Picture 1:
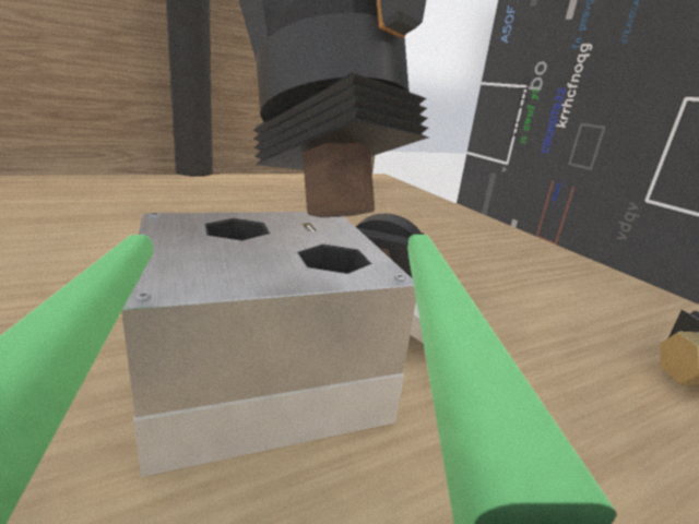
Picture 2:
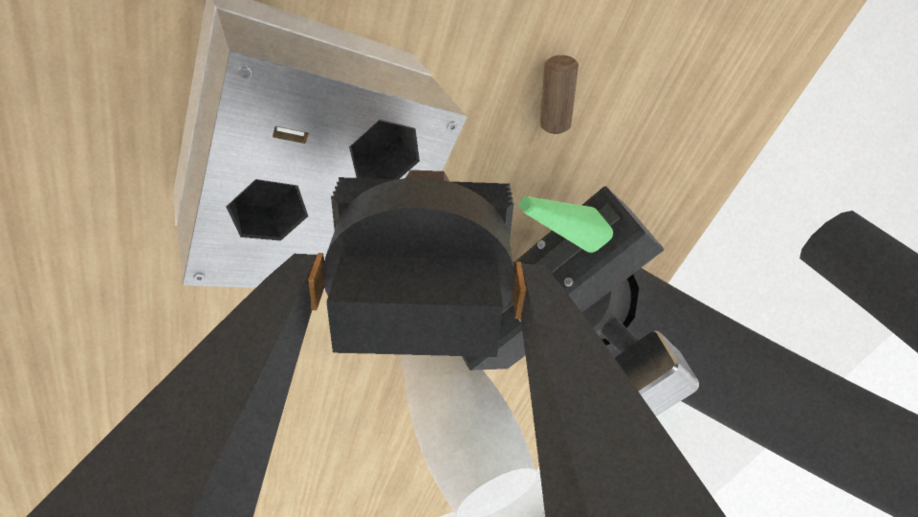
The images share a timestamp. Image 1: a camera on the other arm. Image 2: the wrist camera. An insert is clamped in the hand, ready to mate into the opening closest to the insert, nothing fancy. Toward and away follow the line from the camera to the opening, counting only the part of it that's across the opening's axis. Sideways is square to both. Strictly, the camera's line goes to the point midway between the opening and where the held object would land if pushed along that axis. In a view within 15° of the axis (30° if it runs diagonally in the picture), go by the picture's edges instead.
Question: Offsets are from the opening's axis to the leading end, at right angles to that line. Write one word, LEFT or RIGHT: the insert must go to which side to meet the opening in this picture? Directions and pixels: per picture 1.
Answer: LEFT
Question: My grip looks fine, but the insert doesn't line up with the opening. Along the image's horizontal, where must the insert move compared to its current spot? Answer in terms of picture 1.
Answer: To the left of it.
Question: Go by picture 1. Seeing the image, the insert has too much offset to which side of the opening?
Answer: The right
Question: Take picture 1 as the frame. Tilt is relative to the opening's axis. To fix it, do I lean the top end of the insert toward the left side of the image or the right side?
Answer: Right side
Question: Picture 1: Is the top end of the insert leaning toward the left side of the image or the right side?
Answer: Left side
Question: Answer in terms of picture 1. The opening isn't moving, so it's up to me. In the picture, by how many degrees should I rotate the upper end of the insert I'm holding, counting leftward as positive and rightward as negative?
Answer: -10°
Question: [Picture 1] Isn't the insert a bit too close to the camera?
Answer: Yes
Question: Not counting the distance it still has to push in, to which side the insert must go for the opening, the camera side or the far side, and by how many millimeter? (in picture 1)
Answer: To the far side, 11.5 mm.
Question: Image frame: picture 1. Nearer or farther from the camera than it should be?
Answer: nearer
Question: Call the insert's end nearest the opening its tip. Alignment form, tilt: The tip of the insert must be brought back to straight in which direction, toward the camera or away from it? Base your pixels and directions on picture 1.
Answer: The tip must be brought back 23° away from the camera.
